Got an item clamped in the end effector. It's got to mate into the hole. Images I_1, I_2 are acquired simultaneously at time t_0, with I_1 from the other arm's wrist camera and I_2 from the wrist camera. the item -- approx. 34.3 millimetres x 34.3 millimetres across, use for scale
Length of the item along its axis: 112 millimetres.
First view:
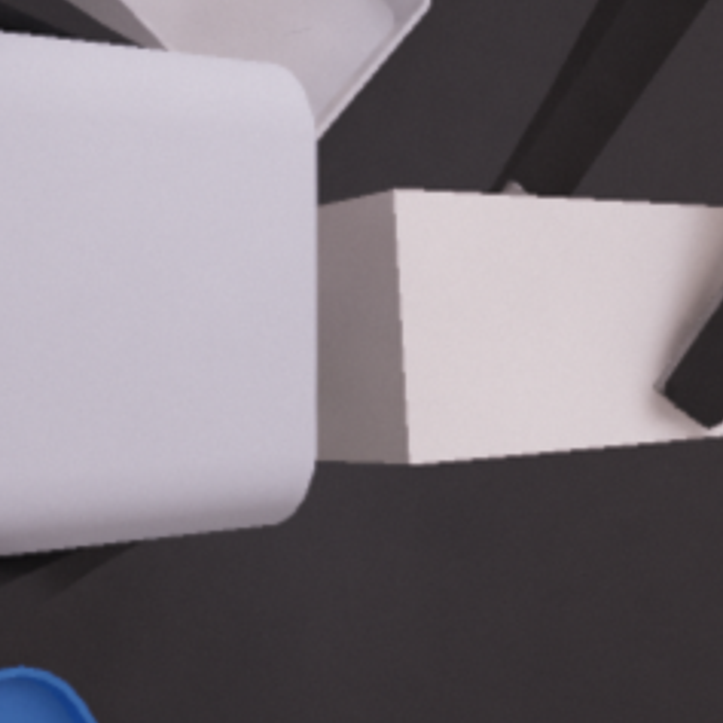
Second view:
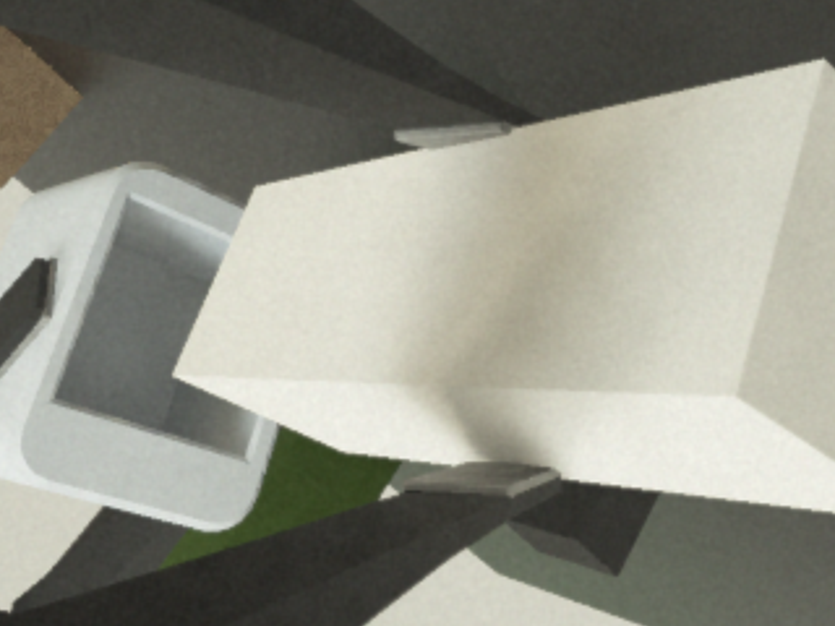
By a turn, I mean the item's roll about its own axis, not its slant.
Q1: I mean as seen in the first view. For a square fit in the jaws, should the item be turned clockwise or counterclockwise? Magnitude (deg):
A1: 26° clockwise
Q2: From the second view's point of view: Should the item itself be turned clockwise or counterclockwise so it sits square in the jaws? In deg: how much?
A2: 26° counterclockwise
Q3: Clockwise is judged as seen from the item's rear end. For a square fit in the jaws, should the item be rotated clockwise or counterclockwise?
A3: counterclockwise
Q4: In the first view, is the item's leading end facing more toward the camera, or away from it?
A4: toward
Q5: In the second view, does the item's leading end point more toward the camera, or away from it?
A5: away
